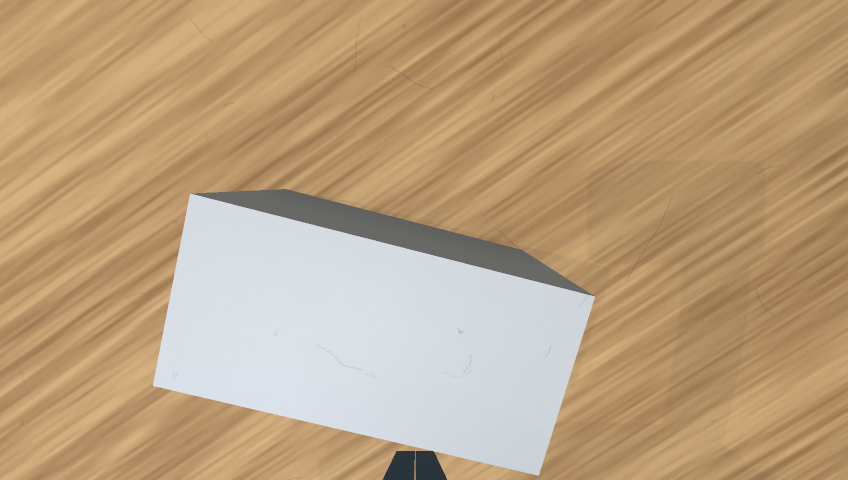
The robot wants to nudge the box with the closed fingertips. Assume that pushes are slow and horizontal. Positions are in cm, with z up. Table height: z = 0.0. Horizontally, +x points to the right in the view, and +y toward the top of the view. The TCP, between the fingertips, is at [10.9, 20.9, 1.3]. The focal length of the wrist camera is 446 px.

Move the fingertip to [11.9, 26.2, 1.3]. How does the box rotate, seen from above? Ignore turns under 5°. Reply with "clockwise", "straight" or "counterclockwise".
counterclockwise
